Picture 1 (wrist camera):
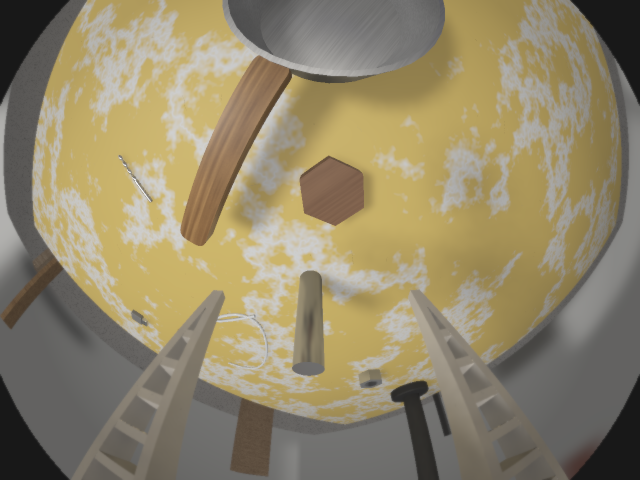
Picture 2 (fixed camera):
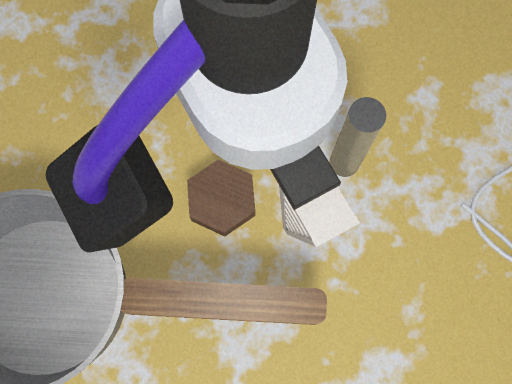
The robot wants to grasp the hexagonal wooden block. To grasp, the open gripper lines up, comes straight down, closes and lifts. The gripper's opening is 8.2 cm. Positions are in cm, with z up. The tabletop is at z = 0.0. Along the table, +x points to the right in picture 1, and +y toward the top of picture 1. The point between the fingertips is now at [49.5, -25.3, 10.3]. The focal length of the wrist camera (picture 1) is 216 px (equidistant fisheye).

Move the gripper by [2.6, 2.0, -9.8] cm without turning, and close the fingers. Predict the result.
It's held firmly, and lifts cleanly.

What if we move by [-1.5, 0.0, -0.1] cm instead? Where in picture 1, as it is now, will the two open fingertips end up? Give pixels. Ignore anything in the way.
[197, 290] and [376, 293]

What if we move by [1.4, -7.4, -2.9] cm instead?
[282, 338] and [389, 335]

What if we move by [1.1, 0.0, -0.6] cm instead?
[250, 286] and [425, 283]

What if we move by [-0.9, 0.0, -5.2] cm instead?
[239, 238] and [368, 238]

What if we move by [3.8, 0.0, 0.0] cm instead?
[310, 297] and [473, 286]

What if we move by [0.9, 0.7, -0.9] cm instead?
[245, 271] and [423, 269]

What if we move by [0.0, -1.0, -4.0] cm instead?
[249, 261] and [383, 261]

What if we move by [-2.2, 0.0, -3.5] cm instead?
[210, 251] and [350, 252]
